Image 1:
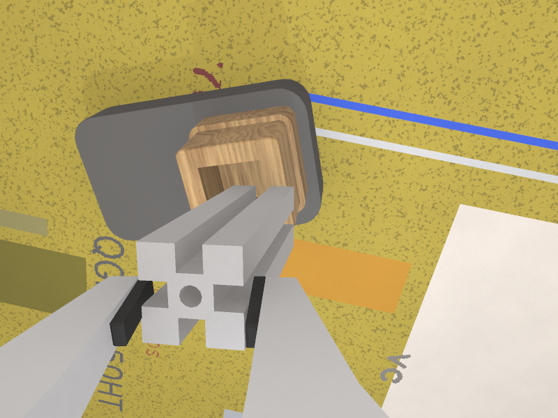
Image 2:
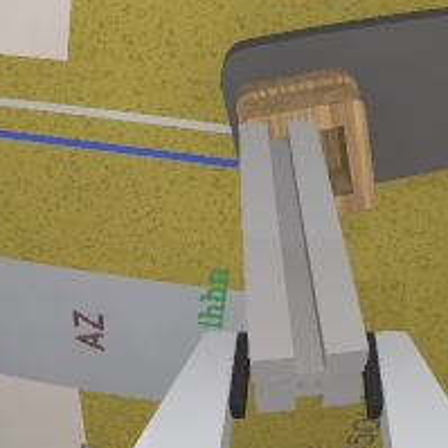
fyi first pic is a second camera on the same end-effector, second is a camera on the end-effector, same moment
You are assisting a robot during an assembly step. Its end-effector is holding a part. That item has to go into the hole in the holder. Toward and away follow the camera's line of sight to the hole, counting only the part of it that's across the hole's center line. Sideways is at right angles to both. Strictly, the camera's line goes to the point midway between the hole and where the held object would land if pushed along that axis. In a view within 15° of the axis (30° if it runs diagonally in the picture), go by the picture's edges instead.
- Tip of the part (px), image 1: (263, 215)
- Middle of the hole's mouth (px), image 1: (235, 193)
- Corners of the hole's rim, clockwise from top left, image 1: (197, 167), (260, 159), (272, 218), (213, 224)
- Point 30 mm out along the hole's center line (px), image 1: (212, 237)
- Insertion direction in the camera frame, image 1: [0.13, -0.44, 0.89]
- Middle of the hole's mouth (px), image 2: (312, 167)
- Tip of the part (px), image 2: (277, 152)
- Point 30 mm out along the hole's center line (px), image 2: (325, 217)
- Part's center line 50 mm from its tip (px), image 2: (297, 296)
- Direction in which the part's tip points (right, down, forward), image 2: [-0.12, -0.62, 0.78]
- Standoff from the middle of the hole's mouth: 3.1 mm
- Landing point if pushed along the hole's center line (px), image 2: (277, 148)
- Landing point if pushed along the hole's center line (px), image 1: (265, 211)

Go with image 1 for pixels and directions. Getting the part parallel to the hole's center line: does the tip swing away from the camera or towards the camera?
Towards

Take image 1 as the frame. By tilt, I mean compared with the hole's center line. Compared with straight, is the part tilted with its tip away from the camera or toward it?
It's tilted with its tip away from the camera.

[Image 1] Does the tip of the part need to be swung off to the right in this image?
No.

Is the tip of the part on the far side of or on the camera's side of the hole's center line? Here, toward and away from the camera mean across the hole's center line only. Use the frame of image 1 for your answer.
Far side

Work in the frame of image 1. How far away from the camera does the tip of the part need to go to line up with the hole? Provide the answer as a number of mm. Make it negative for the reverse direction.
-1.7

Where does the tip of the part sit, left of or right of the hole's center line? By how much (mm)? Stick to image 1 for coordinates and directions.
Right, 11.5 mm

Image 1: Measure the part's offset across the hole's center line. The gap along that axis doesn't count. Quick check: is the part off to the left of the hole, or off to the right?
It's off to the right.

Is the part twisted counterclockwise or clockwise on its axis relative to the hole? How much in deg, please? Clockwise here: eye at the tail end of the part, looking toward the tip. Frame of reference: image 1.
Clockwise, 8.0°

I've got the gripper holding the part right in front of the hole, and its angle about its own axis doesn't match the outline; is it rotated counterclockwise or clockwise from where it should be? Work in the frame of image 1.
It's rotated 8.0° clockwise from where it should be.

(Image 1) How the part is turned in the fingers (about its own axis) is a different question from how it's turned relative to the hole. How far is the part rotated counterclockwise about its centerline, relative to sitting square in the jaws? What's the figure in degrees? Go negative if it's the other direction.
-0.3
